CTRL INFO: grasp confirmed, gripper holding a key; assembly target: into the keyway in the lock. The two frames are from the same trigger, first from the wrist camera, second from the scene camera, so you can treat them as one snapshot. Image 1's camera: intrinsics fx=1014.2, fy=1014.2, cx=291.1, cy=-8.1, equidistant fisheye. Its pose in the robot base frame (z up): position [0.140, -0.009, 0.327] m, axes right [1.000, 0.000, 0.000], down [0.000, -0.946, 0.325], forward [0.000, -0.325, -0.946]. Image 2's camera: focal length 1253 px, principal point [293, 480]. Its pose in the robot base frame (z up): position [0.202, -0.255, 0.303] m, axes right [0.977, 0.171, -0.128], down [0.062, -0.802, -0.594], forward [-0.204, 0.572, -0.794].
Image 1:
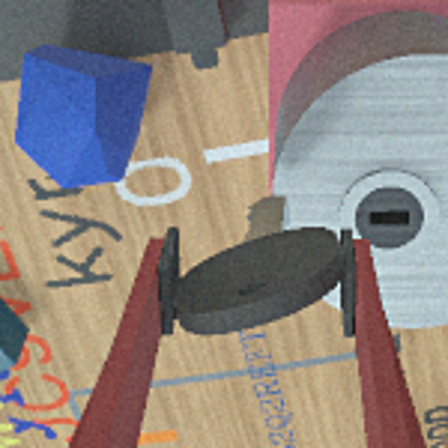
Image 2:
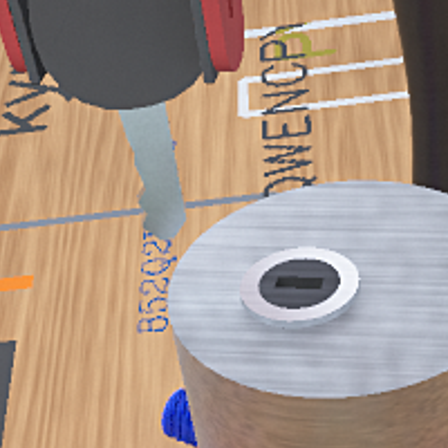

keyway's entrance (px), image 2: [299, 283]
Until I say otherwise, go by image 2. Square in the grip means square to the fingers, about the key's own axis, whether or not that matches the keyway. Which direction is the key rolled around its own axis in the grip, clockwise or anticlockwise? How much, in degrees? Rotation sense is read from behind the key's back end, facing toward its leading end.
anticlockwise, 19 degrees
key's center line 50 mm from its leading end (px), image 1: [253, 314]
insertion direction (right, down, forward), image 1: [0.00, -0.20, 0.98]
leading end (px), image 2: [166, 235]
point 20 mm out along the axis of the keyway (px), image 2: [285, 176]
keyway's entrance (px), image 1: [389, 218]
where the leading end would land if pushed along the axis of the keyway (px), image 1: [269, 193]
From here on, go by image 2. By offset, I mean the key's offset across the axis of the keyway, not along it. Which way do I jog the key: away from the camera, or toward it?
toward
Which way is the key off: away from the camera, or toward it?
away
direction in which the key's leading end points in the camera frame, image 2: [0.11, 0.75, 0.65]
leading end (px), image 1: [269, 203]
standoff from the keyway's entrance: 4.9 mm
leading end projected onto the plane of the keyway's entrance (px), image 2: [172, 259]
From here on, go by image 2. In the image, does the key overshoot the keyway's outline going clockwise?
No.
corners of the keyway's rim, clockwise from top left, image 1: [369, 211], [409, 210], [408, 224], [369, 225]
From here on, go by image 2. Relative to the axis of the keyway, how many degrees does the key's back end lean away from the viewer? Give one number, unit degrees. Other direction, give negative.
+5
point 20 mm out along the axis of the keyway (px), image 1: [399, 264]
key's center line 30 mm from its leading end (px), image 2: [132, 60]
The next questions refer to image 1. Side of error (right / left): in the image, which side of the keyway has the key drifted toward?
Left
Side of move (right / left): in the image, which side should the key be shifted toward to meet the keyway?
Right
